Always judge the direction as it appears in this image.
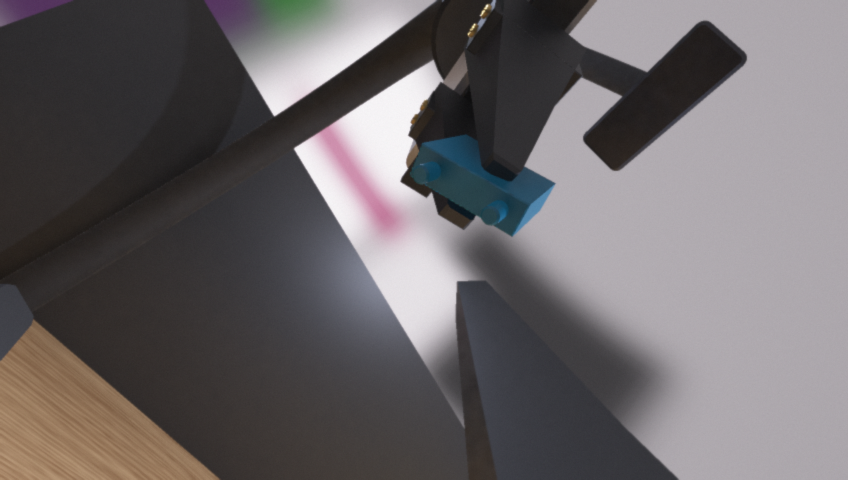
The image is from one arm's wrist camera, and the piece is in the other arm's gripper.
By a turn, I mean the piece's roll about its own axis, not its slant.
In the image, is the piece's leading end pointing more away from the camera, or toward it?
Toward
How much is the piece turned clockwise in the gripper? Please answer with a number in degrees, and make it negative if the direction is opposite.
-17
